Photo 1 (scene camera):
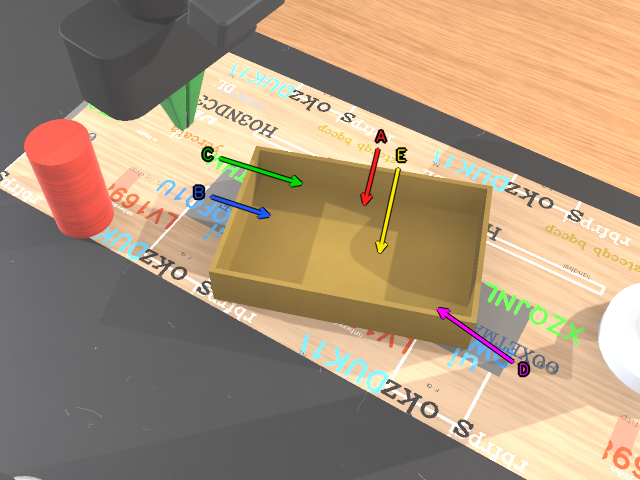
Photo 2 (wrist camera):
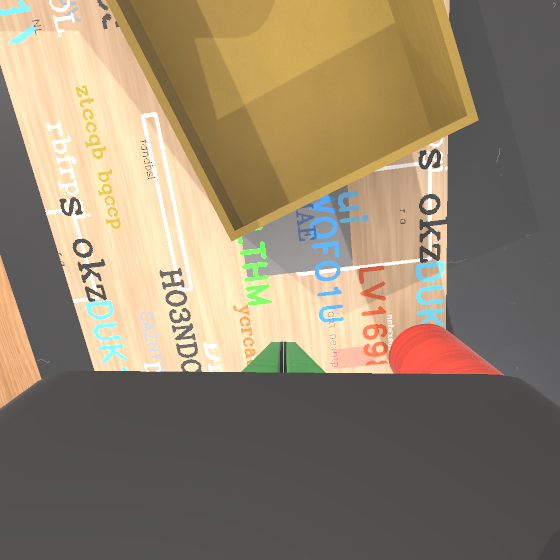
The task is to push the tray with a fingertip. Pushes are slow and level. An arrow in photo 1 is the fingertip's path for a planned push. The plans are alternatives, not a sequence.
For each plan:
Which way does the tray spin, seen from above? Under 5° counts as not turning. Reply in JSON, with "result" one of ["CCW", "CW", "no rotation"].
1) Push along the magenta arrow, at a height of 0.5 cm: {"result": "no rotation"}
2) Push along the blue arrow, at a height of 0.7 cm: {"result": "no rotation"}
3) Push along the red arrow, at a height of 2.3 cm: {"result": "no rotation"}
